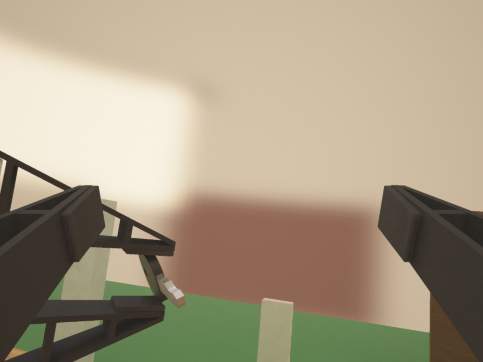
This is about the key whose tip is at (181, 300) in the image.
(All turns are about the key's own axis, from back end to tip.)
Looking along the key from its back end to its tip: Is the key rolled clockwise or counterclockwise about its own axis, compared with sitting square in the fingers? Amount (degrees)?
28 degrees clockwise

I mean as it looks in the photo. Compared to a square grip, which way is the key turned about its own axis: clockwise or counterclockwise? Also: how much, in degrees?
28 degrees counterclockwise

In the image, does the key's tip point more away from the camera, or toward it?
toward
